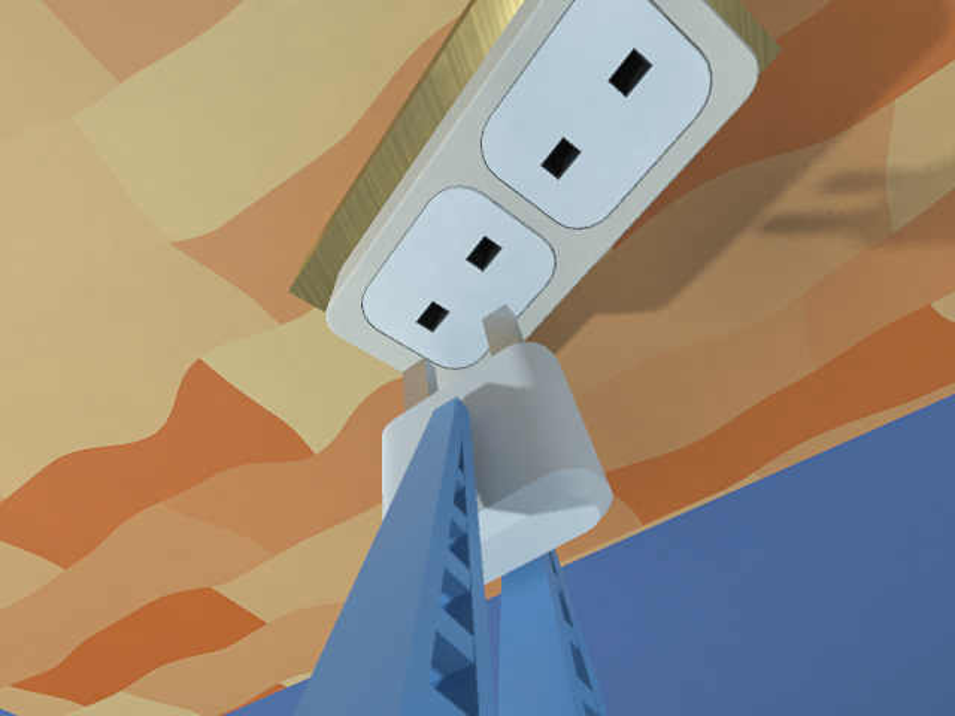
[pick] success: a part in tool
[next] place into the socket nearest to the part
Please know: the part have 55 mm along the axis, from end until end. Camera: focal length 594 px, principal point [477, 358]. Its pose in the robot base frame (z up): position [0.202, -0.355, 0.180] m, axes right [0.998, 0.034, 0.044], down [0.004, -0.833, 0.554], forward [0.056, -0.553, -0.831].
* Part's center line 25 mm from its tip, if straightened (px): [459, 413]
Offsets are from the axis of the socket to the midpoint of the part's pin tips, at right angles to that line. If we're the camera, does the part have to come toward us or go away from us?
toward us
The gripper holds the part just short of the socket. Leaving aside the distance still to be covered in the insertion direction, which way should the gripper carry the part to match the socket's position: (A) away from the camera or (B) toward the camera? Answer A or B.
B
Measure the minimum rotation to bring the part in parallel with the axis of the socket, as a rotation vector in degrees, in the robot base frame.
[-3, -5, 0]
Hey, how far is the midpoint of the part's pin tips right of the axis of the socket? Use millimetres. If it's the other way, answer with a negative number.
0
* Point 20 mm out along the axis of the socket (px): [459, 326]
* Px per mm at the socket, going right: 3.9
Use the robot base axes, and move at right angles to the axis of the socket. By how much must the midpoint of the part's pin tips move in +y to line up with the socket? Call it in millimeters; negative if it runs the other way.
+2
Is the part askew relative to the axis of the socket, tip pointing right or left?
Left
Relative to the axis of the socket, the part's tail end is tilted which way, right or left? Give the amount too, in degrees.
5 degrees right
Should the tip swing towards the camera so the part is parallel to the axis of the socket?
No
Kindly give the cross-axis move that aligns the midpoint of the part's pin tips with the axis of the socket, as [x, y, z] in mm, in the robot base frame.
[0.3, 2.1, 0.0]
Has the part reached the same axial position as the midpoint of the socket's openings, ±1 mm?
No
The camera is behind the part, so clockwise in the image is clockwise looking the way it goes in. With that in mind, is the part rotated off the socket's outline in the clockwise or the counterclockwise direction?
It's rotated off in the clockwise direction.
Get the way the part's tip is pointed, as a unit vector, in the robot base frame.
[-0.09, 0.06, -0.99]
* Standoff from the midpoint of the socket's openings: 24 mm
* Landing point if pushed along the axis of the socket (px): [456, 293]
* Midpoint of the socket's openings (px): [457, 286]
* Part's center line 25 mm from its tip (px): [472, 419]
